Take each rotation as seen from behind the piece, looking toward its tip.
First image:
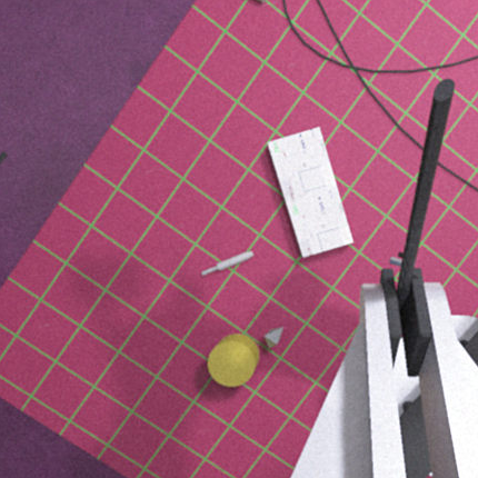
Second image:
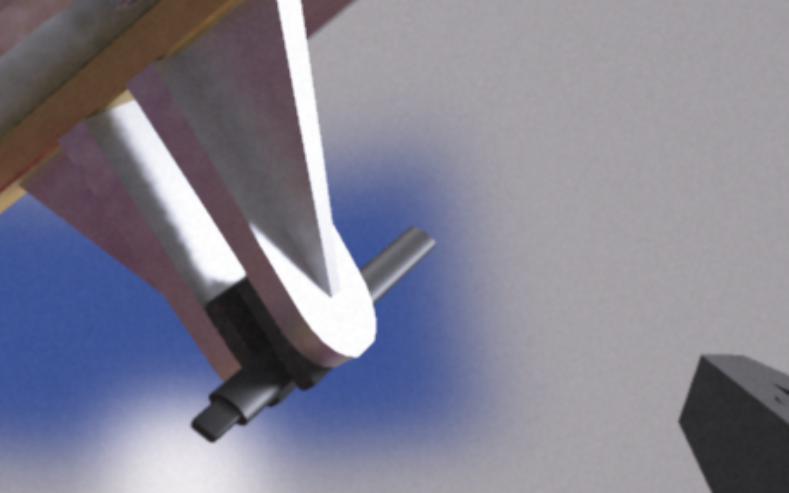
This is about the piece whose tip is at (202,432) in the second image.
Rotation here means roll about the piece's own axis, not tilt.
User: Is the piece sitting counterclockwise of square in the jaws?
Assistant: No
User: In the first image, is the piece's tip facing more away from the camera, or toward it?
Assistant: Away
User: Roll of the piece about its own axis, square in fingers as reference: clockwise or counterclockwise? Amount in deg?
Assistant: 25 degrees clockwise
